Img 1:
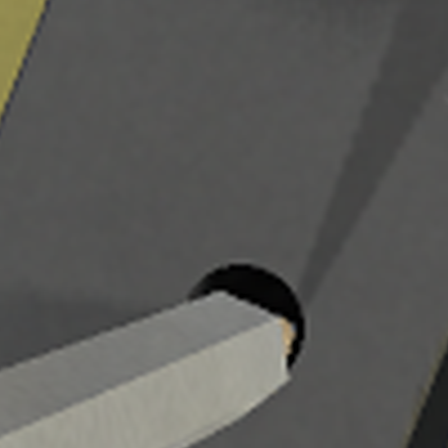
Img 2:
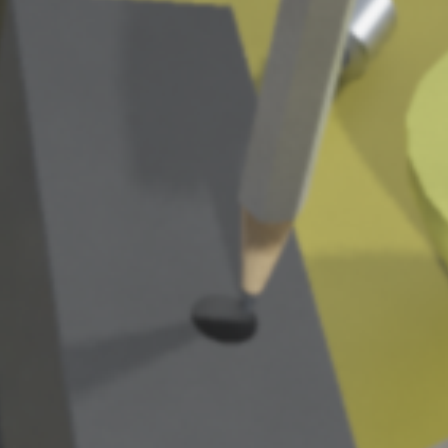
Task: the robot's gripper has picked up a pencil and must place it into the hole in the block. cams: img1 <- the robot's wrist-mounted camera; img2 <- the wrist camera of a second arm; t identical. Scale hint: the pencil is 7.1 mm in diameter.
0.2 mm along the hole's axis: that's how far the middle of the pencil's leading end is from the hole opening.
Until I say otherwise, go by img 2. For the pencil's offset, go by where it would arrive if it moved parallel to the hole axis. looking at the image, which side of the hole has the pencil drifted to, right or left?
right

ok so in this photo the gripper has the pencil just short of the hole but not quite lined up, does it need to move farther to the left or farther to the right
farther to the left

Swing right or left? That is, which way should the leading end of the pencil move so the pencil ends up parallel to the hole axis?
Left

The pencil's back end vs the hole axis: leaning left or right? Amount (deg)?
4.1 degrees left

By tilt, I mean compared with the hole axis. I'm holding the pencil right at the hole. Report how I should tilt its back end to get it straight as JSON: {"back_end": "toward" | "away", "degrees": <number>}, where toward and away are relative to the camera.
{"back_end": "away", "degrees": 3.5}

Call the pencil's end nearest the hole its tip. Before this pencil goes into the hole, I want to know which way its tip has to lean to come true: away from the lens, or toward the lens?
Toward the lens

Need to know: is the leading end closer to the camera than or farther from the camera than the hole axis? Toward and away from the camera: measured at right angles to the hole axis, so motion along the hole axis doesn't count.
Farther

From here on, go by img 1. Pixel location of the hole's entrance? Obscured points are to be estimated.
[242, 325]

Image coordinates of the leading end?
[288, 328]

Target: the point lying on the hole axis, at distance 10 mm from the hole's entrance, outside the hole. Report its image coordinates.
[221, 343]

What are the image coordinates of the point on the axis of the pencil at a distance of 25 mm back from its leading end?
[194, 370]

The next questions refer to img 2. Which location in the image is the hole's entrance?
[224, 319]

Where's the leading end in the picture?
[246, 312]

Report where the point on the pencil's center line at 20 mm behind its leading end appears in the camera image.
[278, 173]

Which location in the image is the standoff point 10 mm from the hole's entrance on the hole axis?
[246, 250]

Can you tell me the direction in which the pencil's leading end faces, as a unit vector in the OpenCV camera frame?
[-0.08, 0.62, 0.78]

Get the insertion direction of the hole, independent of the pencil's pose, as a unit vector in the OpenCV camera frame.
[-0.16, 0.64, 0.75]

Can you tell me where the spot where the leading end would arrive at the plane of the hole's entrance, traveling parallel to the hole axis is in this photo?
[245, 313]

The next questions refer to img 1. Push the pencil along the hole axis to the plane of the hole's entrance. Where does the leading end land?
[288, 327]

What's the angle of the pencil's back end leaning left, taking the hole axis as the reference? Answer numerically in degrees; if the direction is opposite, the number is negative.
+5.4
